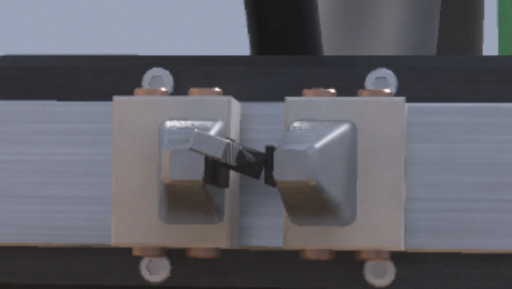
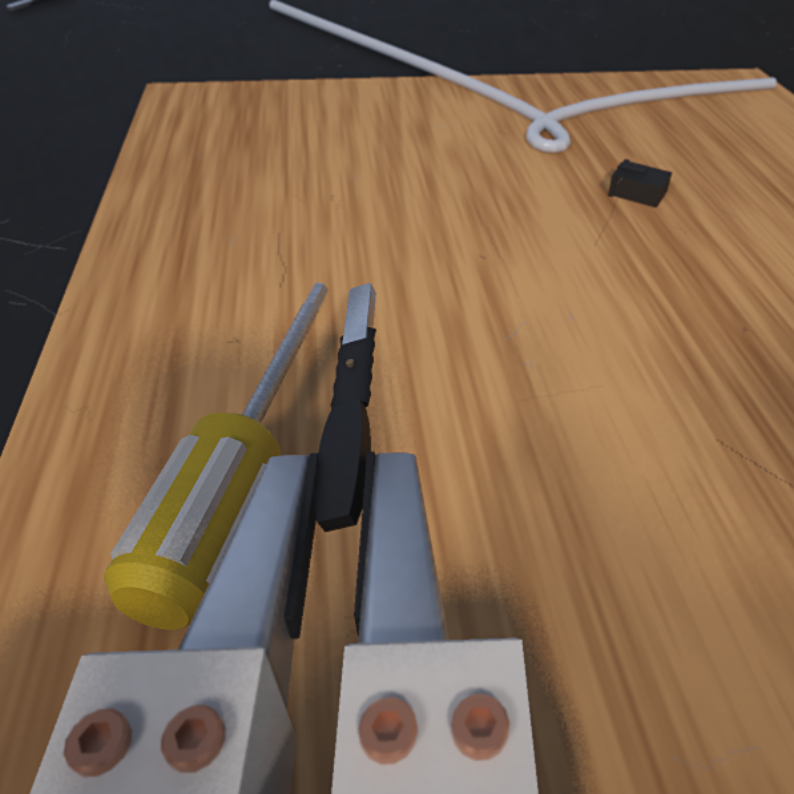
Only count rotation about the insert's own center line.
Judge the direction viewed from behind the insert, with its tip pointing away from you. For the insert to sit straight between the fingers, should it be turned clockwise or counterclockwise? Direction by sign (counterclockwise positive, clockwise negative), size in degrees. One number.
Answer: -19
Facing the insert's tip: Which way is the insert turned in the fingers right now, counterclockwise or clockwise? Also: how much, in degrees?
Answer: clockwise, 19 degrees
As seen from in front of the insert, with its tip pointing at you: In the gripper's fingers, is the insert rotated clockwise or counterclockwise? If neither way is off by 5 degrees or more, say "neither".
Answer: clockwise
